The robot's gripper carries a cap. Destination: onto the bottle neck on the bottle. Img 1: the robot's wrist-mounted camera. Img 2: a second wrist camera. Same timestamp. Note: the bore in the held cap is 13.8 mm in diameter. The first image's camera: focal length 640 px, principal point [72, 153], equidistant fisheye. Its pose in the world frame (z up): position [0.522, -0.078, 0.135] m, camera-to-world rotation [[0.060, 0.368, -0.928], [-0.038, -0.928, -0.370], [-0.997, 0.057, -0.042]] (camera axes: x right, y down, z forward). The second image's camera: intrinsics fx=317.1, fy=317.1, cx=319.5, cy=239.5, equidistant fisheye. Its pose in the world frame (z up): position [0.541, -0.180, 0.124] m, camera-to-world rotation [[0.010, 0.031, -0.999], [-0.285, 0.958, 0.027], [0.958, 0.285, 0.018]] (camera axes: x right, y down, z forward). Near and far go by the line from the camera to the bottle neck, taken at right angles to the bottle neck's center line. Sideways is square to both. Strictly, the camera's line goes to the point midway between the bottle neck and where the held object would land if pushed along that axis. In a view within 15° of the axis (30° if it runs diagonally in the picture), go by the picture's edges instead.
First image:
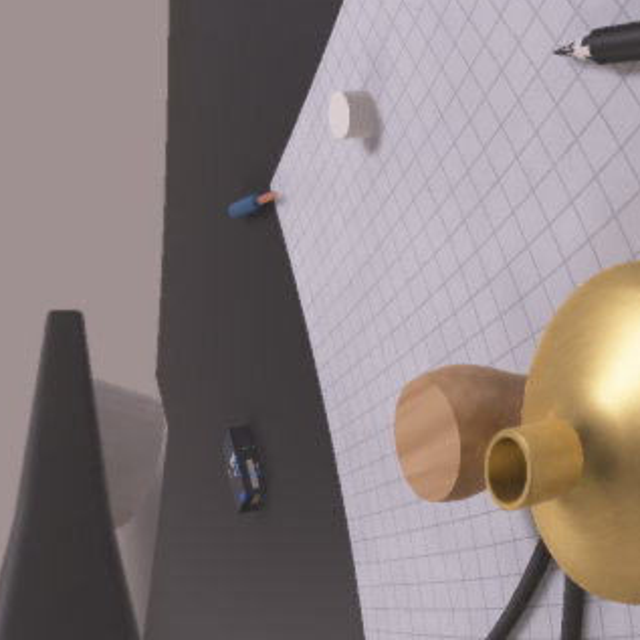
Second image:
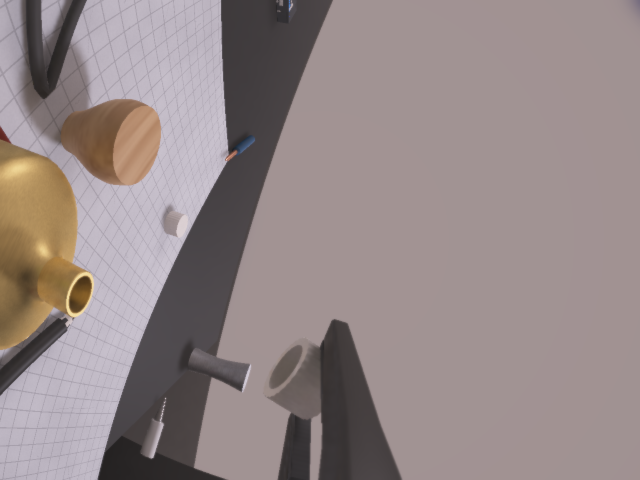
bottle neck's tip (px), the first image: [506, 470]
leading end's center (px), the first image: [133, 462]
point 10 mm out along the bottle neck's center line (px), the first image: [452, 482]
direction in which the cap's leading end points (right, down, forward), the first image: [0.93, 0.37, 0.06]
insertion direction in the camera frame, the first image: [1.00, 0.02, -0.02]
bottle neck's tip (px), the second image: [80, 294]
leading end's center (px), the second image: [285, 366]
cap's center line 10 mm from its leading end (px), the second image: [314, 386]
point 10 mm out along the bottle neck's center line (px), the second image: [111, 310]
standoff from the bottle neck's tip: 55 mm
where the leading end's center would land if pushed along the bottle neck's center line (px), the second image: [96, 292]
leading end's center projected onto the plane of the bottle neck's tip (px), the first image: [487, 429]
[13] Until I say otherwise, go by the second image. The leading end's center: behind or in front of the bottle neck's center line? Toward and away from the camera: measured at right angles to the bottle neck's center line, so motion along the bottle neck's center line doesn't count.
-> behind
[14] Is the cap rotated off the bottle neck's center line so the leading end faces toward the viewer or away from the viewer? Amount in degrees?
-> toward, 13 degrees
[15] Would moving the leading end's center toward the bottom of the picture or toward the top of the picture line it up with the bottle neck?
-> down
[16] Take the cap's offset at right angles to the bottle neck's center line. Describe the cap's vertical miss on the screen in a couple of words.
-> Too far up
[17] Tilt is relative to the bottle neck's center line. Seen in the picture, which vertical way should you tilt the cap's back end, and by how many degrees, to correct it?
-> Up, 17°
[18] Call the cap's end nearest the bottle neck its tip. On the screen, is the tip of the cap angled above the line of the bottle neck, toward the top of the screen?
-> Yes
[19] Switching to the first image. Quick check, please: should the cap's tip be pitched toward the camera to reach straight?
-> Yes
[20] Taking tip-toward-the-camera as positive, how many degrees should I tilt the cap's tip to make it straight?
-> 15 degrees
